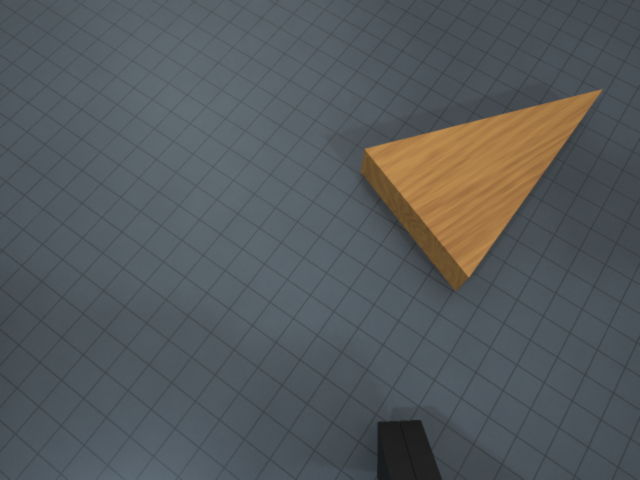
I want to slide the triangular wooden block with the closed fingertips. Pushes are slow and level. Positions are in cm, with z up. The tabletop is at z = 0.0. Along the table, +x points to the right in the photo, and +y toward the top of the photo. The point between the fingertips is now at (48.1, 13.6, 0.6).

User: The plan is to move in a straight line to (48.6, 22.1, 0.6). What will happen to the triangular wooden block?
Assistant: It slides, and turns clockwise by about 20° (seen from above).
